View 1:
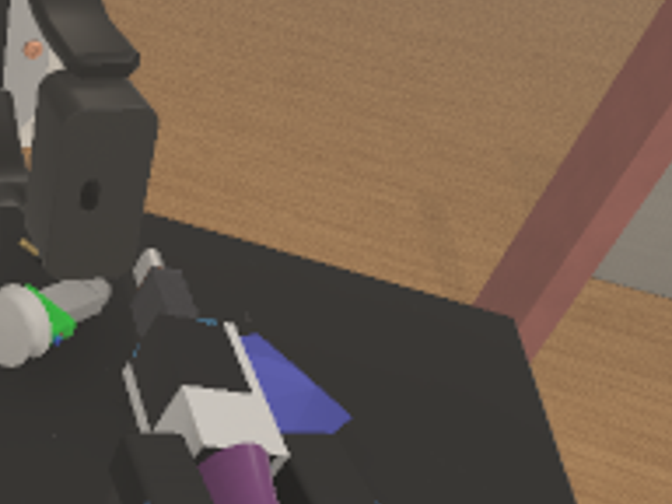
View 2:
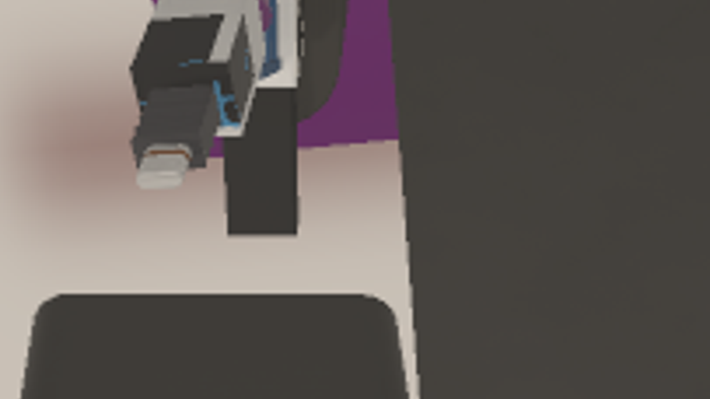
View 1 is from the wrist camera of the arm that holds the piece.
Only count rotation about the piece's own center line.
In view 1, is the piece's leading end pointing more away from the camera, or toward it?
Away
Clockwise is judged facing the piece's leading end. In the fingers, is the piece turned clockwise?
No
